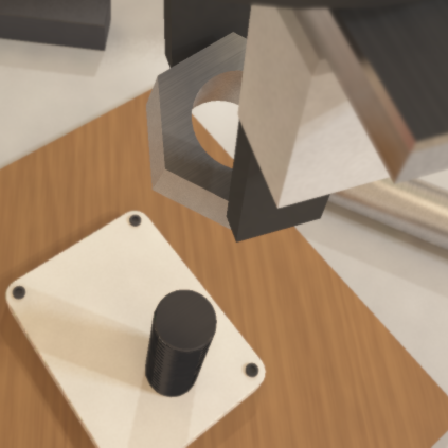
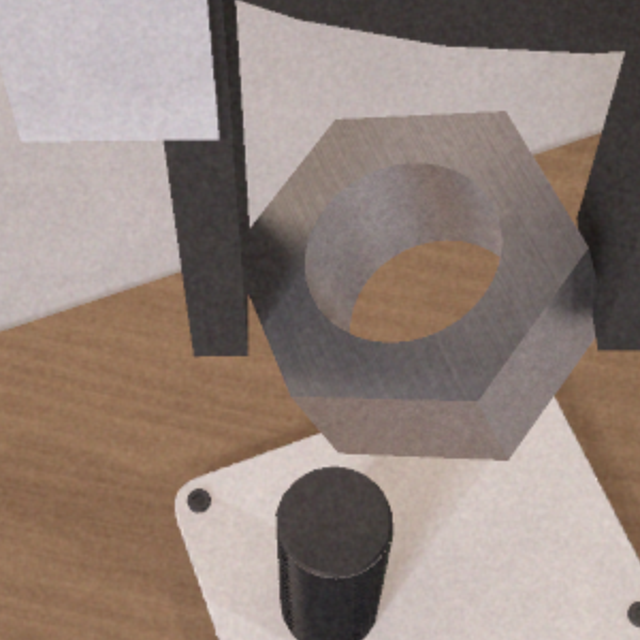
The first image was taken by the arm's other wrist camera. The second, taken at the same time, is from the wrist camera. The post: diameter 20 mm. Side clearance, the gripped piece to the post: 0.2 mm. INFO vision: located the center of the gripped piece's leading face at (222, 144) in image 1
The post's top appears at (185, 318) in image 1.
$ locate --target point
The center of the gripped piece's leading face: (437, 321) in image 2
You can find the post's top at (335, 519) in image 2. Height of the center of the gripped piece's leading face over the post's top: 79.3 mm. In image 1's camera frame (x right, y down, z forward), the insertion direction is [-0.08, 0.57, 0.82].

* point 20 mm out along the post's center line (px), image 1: (192, 294)
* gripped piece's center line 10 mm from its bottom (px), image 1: (234, 130)
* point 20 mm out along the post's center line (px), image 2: (337, 477)
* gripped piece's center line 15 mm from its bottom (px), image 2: (405, 259)
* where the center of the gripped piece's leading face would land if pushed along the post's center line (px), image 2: (394, 539)
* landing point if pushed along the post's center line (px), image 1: (186, 286)

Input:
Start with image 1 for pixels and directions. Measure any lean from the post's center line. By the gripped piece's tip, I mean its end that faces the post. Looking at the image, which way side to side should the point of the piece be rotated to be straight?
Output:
Right

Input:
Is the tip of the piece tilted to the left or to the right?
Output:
The tip is tilted to the left.

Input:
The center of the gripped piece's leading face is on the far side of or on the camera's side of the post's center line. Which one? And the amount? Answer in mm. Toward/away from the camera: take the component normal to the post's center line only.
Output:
far side, 10.1 mm

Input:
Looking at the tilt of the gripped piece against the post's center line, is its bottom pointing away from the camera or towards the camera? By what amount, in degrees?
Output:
away, 15 deg

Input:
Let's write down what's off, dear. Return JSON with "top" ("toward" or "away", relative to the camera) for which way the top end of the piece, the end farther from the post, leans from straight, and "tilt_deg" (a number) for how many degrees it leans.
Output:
{"top": "toward", "tilt_deg": 15}

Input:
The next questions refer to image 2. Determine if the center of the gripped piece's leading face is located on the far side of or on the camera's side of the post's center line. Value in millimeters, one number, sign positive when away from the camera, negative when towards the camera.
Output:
-1.8

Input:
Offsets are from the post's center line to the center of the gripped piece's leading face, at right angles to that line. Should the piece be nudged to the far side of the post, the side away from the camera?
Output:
Yes
